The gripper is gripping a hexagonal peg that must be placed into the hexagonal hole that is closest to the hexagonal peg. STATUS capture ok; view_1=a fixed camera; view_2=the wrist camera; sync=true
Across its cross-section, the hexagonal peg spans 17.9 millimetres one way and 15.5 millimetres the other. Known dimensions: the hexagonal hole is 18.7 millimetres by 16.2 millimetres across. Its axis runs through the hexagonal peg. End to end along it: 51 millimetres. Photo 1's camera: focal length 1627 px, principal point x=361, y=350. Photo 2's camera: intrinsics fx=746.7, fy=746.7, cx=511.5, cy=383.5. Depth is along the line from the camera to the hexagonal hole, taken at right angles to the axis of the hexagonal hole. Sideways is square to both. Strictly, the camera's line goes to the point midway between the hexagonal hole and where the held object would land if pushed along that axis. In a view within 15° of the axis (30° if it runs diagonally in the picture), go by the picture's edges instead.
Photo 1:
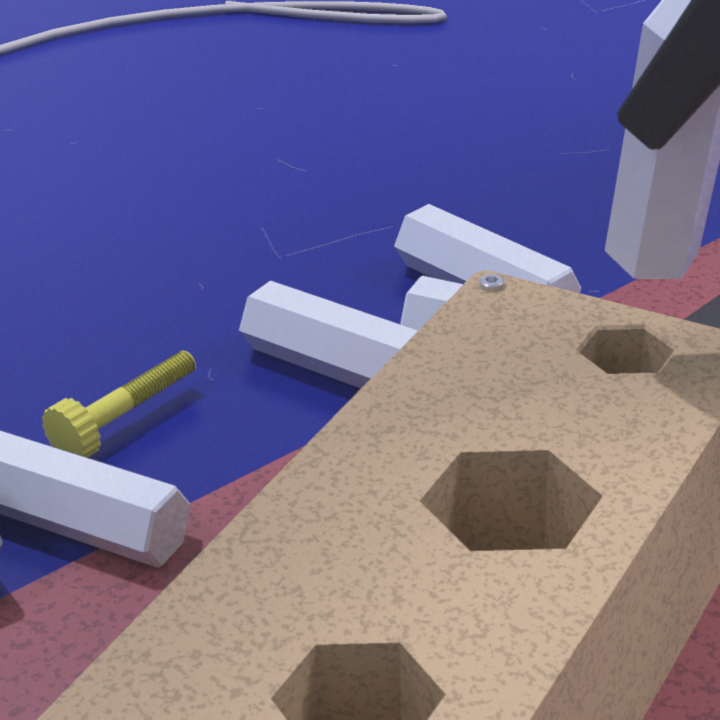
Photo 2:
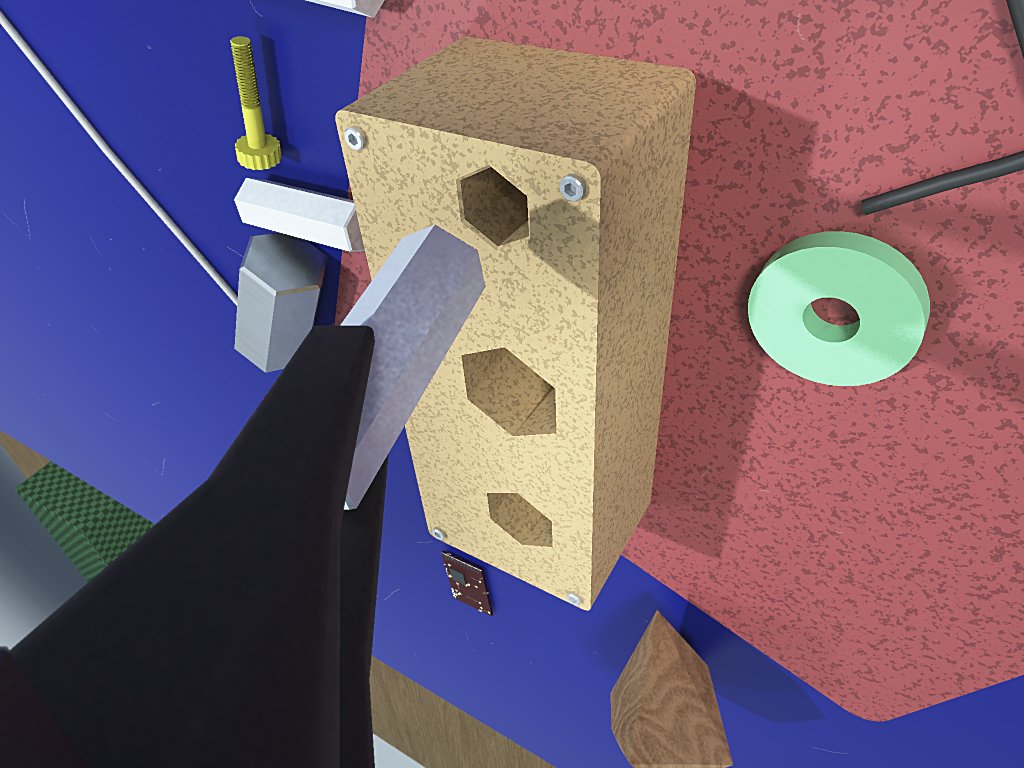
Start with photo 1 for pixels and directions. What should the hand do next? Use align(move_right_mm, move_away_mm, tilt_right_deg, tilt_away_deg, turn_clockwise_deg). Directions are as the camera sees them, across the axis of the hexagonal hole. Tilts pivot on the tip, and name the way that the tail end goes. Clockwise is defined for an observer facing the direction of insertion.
align(-3.2, -0.3, -5, 10, 0)
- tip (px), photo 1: x=651, y=254
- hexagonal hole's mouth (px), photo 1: x=627, y=348
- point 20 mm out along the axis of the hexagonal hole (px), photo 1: x=633, y=260
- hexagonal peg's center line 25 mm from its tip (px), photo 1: x=672, y=147
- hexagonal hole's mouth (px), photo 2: x=493, y=209
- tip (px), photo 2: x=446, y=259
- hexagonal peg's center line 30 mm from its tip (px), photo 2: x=370, y=377
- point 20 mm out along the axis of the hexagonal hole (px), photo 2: x=438, y=258
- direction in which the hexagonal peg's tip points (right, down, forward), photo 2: [0.37, -0.74, 0.55]
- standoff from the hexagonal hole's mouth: 21.5 mm
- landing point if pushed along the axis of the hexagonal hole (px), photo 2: x=504, y=207
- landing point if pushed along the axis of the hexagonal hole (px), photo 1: x=643, y=349
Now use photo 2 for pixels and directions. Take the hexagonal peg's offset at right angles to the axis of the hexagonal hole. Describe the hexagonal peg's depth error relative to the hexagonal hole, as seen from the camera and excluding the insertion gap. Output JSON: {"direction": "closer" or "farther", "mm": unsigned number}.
{"direction": "closer", "mm": 3.0}
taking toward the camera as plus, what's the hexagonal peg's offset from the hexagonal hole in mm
+3.0 mm
